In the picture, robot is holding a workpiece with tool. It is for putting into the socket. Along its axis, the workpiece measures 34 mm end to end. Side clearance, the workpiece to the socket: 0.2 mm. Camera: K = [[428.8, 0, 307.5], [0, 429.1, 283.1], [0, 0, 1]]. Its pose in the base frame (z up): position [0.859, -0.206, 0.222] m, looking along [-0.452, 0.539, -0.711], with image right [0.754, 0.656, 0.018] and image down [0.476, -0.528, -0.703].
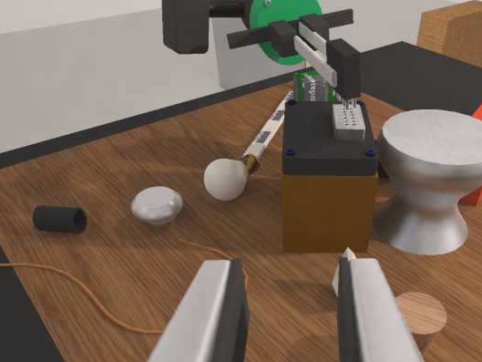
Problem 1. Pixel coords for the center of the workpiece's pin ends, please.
(344,100)

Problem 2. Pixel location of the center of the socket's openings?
(348,116)

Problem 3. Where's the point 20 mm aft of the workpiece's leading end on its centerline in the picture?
(343,70)

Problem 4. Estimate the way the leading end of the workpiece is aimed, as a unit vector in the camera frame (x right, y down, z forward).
[0.09, 0.69, 0.72]

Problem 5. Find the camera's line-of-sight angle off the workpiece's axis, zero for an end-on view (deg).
66

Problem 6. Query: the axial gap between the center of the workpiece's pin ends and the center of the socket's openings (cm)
1.15

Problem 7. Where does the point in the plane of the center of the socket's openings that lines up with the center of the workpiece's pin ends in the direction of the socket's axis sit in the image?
(342,117)

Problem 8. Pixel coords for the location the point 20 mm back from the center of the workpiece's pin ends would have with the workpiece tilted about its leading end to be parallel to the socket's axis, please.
(346,70)

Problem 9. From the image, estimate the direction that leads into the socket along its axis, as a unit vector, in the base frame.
[0.00, 0.00, -1.00]

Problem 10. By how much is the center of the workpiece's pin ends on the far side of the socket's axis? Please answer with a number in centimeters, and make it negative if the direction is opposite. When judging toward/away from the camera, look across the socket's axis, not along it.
-0.22

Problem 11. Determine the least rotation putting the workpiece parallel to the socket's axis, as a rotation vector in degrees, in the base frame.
[-5, 4, 0]

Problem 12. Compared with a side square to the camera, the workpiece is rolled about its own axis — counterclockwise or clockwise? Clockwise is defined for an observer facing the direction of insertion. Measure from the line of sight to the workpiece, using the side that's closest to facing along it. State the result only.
Counterclockwise

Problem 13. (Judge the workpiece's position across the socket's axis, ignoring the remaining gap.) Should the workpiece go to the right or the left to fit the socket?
It should go to the right.

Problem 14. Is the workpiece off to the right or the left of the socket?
It's off to the left.

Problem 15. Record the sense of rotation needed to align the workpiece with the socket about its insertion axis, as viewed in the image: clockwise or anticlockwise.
clockwise

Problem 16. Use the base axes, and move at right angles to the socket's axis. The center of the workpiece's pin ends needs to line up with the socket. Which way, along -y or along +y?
+y

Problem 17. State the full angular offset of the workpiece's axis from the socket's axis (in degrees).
6
